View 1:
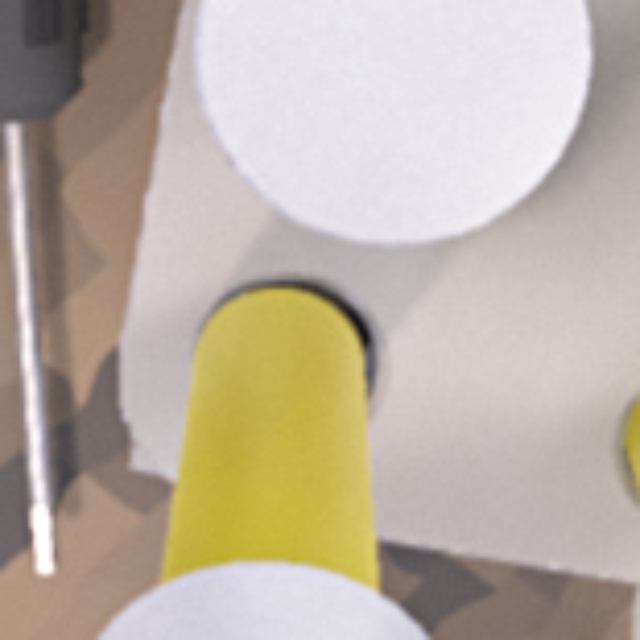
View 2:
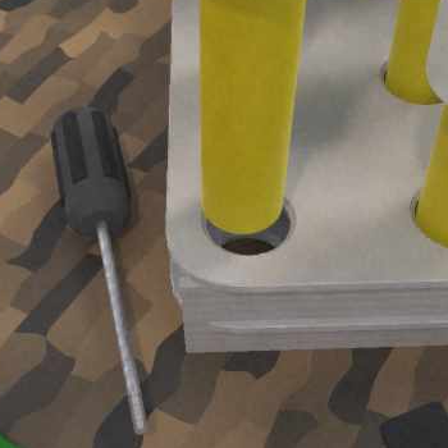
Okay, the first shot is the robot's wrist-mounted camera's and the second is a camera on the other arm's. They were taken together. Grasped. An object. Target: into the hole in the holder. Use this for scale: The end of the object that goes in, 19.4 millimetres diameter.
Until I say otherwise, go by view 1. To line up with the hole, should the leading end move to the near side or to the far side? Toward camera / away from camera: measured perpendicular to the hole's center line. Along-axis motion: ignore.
far side

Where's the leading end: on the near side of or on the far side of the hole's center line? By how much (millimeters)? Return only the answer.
near side, 2 mm

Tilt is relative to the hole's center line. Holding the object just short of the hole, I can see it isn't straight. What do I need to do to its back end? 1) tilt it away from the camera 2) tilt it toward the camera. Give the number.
2

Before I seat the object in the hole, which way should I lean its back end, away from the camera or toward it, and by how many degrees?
Toward the camera, by 2.1 degrees.

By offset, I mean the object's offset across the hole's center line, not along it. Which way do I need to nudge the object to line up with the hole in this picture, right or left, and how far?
Right, 1 mm

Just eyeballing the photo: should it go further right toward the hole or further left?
It should go further right.

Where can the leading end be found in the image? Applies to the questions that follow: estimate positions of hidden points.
(278, 365)

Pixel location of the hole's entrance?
(290, 367)

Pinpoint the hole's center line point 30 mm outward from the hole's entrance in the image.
(281, 472)

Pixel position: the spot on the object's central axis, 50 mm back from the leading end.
(270, 582)

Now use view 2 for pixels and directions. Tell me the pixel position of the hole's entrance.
(248, 218)

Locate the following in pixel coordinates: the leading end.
(241, 204)

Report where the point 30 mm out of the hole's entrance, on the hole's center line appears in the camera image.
(249, 126)

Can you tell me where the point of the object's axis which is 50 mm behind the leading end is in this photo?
(250, 36)

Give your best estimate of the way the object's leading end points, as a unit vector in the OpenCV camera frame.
[-0.03, 0.61, 0.79]

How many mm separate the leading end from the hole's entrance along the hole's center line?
4 mm

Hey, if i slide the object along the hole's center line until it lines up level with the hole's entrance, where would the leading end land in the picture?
(241, 214)

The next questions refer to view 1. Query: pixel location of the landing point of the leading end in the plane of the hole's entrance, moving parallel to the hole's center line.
(279, 353)

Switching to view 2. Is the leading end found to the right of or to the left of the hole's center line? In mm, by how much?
left, 2 mm

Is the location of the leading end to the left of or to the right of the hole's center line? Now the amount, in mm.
left, 2 mm
